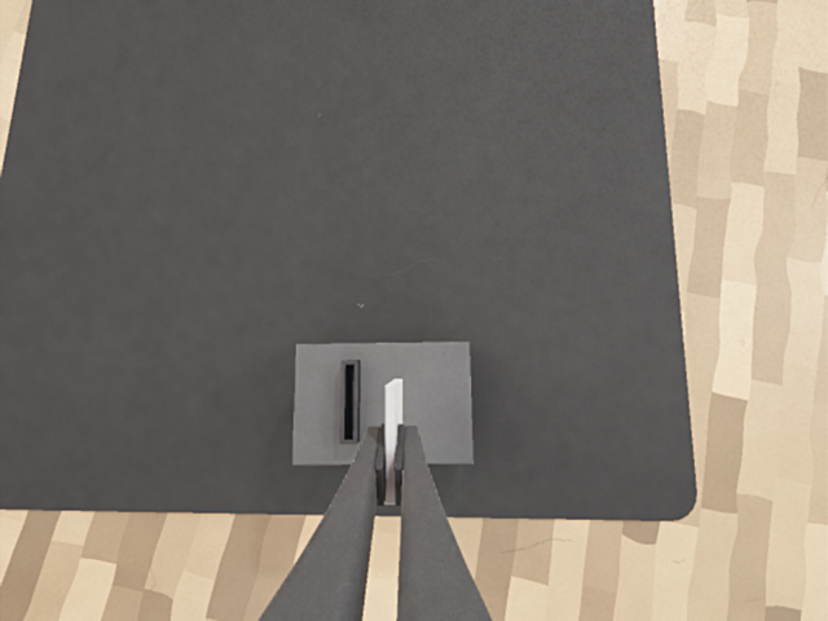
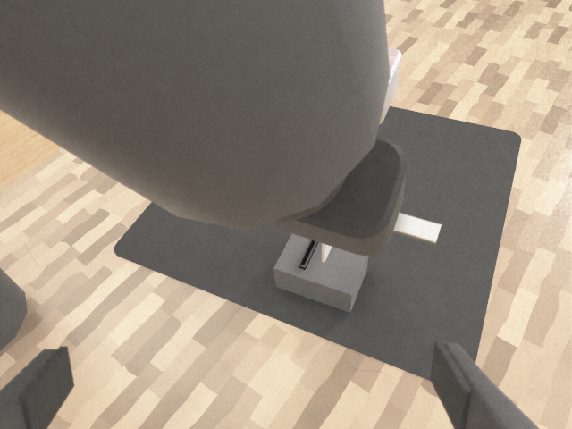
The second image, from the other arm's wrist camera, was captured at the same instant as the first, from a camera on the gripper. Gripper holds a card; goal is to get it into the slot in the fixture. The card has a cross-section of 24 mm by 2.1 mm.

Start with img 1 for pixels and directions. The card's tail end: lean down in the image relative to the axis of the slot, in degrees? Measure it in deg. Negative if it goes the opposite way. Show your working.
Leading end at (399, 420)
30 mm back along its center line: (390, 442)
If it were straight, that would be at (388, 439)
The difference has a component of 3.1 px down in the image
At about 4.86 px/mm, that's 3.1 / 4.86 = 0.6 mm
Its tail end leans asin(0.6 / 30) = 1° that way, so its leading end points up in the image
Final answer: 1
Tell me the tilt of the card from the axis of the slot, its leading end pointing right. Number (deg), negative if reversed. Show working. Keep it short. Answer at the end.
Leading end at (399, 420)
30 mm back along its center line: (390, 442)
If it were straight, that would be at (388, 439)
The difference has a component of 2.7 px right
At about 4.68 px/mm, that's 2.7 / 4.68 = 0.6 mm
Its tail end leans asin(0.6 / 30) = 1° that way, so its leading end points left
Final answer: -1
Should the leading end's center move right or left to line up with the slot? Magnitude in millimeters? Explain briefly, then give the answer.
Leading end at (399, 420), slot at (349, 401)
Gap along the axis ≈ 18.4 mm
Pushed straight in, it lands at (403, 413)
Its miss has a component of 54.3 px right
Scale that way ≈ 2.95 px/mm
Offset = 54.3 / 2.95 = 18.4 mm
Final answer: left, 18.4 mm
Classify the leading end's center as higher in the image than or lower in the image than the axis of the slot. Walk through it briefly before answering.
Leading end at (399, 420), slot at (349, 401)
Gap along the axis ≈ 18.4 mm
Pushed straight in, it lands at (403, 413)
Its miss has a component of 12.1 px down in the image
Scale that way ≈ 3.03 px/mm
Offset = 12.1 / 3.03 = 4.0 mm
Final answer: lower
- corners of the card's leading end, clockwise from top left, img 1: (395, 378), (402, 378), (402, 463), (395, 463)
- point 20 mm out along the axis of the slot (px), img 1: (335, 407)
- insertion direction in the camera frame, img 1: [0.02, 0.15, 0.99]
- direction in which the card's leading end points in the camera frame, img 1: [0.00, 0.13, 0.99]
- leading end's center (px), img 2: (329, 249)
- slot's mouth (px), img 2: (308, 252)
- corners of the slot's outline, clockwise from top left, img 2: (312, 239), (316, 240), (304, 265), (300, 264)
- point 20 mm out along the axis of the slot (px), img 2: (307, 235)
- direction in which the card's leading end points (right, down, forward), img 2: [0.06, 0.62, 0.78]
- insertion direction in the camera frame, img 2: [0.07, 0.65, 0.76]
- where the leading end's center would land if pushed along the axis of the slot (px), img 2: (329, 263)
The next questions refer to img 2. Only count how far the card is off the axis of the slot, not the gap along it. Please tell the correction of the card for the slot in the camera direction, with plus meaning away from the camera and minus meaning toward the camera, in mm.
+10.9 mm
